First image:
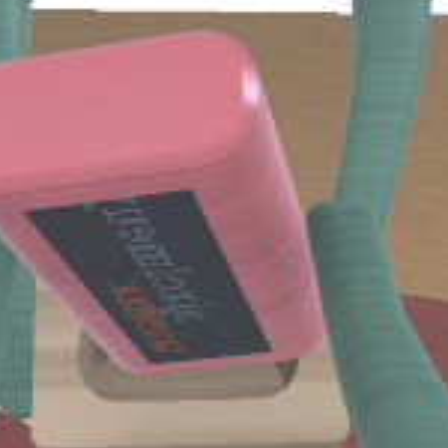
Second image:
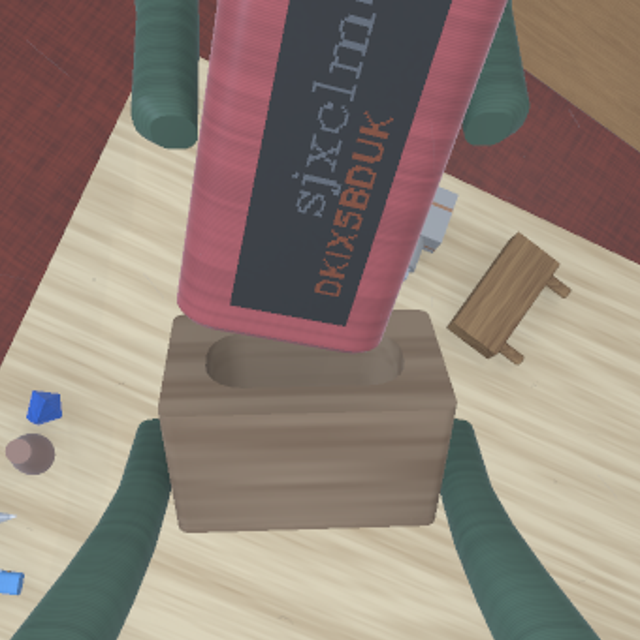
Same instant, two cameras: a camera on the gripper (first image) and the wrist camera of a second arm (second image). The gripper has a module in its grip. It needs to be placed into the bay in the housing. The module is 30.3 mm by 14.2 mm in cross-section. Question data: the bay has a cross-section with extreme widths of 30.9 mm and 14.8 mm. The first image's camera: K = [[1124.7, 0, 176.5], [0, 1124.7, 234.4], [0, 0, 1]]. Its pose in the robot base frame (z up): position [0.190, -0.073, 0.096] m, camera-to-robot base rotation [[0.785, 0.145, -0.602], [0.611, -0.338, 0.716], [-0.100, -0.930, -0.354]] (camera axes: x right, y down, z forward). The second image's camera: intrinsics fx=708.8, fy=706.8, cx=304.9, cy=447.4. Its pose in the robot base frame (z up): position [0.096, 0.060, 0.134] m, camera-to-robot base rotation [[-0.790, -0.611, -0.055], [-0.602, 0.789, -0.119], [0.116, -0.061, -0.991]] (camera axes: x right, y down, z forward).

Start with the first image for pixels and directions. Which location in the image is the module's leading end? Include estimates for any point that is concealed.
(216, 319)
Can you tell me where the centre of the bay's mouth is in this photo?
(188, 349)
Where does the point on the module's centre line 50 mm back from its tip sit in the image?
(111, 142)
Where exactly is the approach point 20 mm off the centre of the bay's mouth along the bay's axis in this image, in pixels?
(189, 296)
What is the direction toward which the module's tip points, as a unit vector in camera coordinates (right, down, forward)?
[0.23, 0.40, 0.88]
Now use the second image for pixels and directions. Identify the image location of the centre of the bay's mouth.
(304, 358)
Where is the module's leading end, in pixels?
(279, 319)
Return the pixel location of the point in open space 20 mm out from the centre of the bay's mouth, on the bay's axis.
(305, 238)
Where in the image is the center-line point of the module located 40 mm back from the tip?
(356, 15)
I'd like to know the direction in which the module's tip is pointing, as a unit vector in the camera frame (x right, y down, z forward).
[-0.24, 0.73, 0.65]
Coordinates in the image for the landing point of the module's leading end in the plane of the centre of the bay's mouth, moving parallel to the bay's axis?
(280, 363)
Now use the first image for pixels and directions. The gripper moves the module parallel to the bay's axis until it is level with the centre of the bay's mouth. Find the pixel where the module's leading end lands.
(214, 339)
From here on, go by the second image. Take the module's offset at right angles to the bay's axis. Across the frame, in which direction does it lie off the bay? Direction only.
left
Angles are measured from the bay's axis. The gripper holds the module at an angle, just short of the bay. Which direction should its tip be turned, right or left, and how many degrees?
Right, 13.5 degrees
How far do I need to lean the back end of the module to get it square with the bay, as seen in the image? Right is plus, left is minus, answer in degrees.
-13.5°
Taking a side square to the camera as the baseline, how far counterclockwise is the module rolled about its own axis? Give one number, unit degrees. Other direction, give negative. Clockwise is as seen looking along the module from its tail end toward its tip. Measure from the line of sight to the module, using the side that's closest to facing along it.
8.5
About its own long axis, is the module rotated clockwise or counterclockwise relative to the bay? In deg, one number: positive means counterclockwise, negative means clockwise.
0.0
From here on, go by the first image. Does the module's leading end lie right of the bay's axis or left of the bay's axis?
Right
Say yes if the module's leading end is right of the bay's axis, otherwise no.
Yes
